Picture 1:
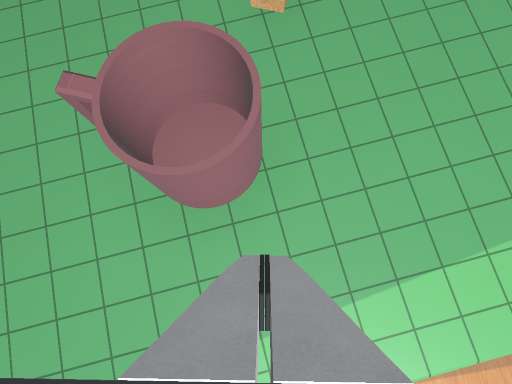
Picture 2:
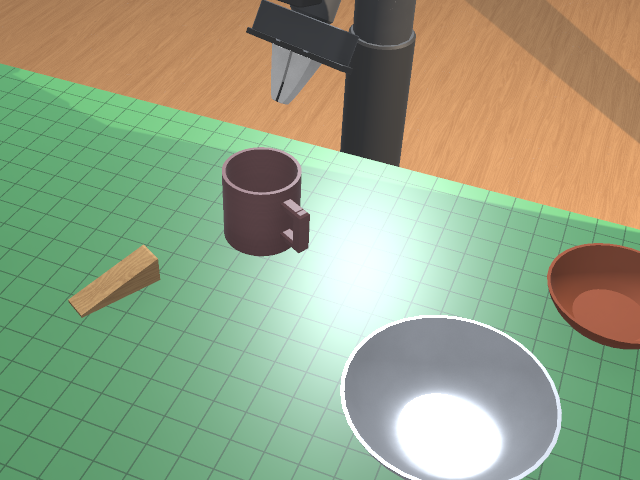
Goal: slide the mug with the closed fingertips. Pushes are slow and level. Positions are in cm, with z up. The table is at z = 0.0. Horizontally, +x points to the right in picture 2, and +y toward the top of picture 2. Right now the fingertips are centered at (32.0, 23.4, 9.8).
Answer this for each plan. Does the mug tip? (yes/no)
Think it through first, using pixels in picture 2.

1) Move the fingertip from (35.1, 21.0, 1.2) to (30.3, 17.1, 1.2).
Center of mass: (265, 209)
Path: (307, 186) to (259, 208)
The push is 1.2 cm up, and the edge of the base is 3.8 cm past the center of mass.
Tipping takes table friction over about 3.2, and most tables have less.
Answer: no
